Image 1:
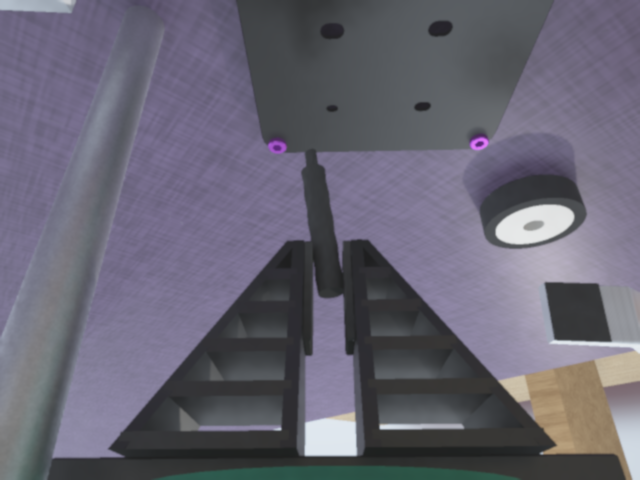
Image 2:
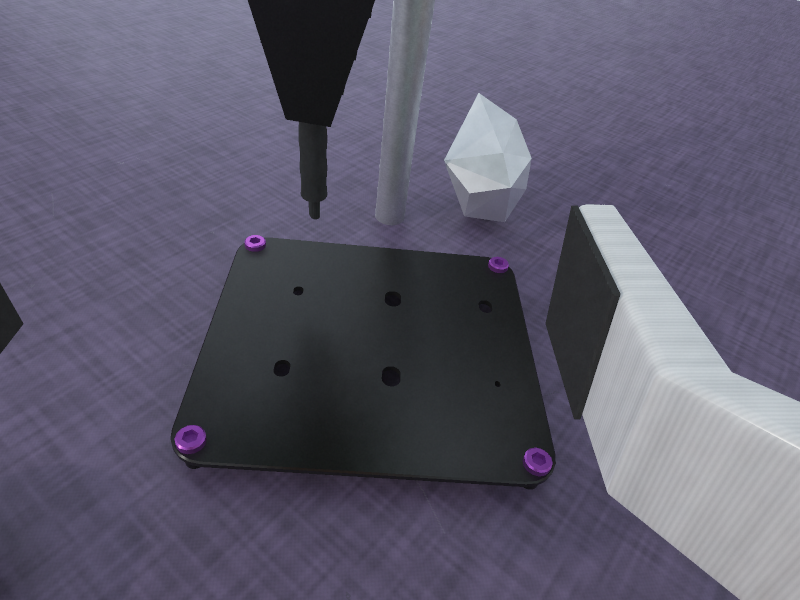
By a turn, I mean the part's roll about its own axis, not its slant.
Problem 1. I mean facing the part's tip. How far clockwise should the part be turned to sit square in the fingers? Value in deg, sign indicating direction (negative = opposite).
-30

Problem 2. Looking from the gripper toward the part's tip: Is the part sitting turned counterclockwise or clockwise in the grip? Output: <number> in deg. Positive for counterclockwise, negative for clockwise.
30

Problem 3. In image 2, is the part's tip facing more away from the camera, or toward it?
Away

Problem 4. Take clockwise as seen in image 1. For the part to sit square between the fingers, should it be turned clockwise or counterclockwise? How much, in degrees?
30 degrees clockwise
